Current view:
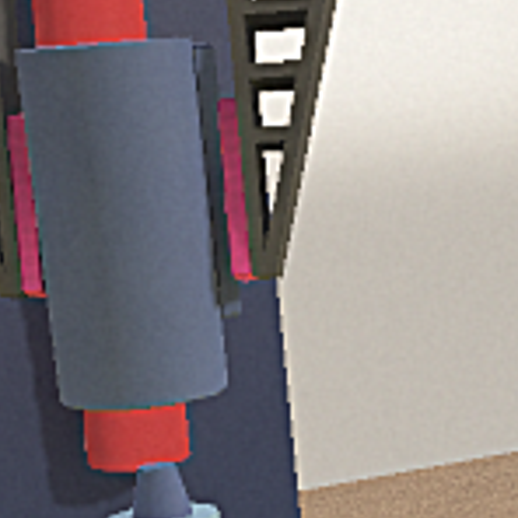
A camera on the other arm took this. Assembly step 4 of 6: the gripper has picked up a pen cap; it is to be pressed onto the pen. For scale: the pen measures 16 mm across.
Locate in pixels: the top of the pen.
(156, 466)

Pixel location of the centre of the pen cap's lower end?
(144, 393)

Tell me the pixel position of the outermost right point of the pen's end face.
(175, 464)

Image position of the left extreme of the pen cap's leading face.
(60, 402)

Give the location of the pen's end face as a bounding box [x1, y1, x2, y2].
[138, 462, 175, 469]

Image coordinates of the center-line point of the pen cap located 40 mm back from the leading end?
(106, 70)

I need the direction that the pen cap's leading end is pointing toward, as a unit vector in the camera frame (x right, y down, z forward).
[0.07, 0.96, 0.27]

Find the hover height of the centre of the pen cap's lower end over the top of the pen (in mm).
10 mm

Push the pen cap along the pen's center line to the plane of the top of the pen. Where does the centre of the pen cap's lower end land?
(153, 469)

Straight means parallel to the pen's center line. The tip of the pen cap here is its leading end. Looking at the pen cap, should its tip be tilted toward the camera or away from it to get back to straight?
toward

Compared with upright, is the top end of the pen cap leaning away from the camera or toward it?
toward

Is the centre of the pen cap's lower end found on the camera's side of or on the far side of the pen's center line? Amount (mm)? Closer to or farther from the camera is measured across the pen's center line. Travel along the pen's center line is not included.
Can't tell exactly from this view: somewhere between 8 mm to the camera's side and 3 mm to the far side. A closer look or another angle would help.

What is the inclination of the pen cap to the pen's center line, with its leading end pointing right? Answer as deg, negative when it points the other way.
0

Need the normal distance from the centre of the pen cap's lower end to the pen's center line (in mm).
2 mm
